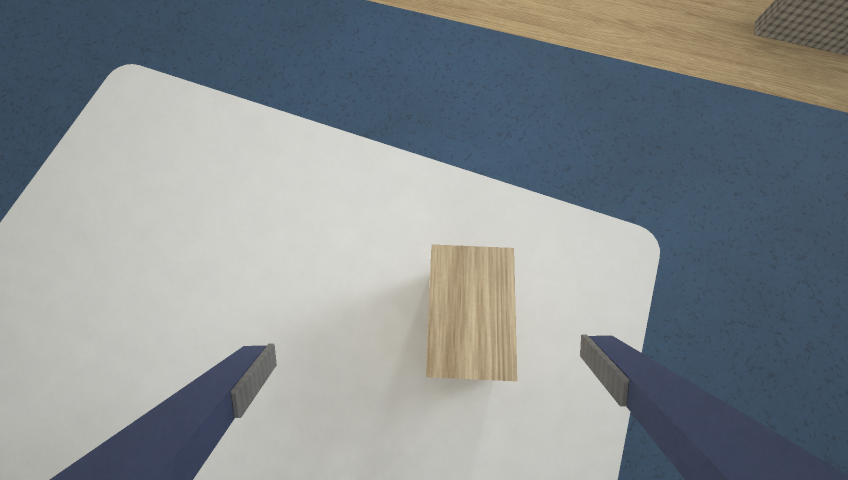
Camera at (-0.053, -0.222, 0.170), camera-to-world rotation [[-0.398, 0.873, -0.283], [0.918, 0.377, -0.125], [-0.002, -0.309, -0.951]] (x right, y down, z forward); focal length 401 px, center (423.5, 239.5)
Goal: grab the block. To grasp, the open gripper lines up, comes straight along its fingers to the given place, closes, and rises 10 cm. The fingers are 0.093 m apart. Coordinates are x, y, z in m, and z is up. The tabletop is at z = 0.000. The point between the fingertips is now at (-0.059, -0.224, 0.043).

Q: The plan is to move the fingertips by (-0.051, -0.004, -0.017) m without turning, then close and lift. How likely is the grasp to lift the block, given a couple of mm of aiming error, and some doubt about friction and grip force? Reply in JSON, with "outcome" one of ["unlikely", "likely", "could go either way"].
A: {"outcome": "unlikely"}

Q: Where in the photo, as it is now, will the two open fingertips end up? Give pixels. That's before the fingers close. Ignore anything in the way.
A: (351, 224) and (592, 217)
